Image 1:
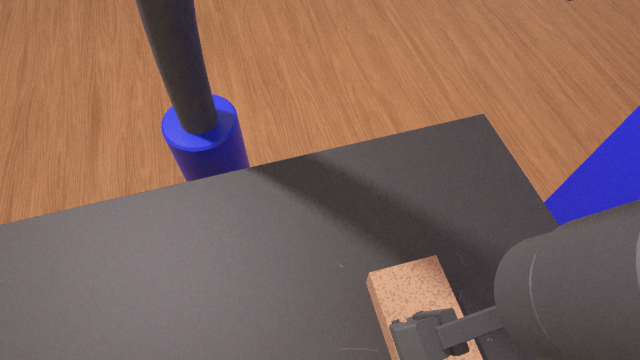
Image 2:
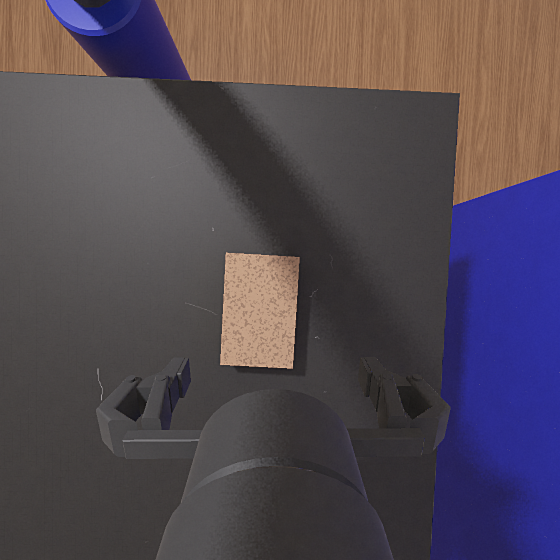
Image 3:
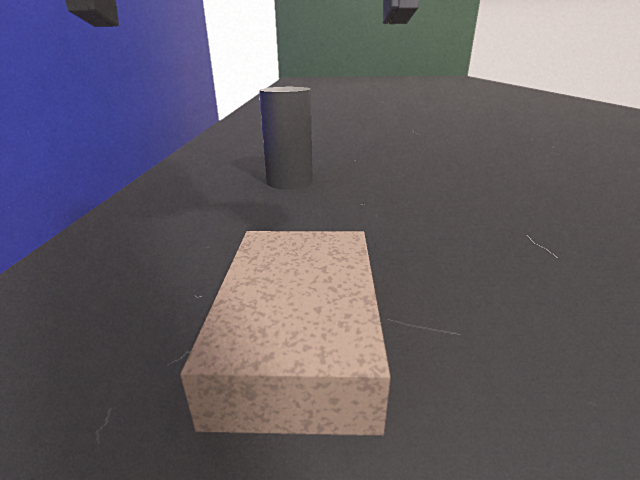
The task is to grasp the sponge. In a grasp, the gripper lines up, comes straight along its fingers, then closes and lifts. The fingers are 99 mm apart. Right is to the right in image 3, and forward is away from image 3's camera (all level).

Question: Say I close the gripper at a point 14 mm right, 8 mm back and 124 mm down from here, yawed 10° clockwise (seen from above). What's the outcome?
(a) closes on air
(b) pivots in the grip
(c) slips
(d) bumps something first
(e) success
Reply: e
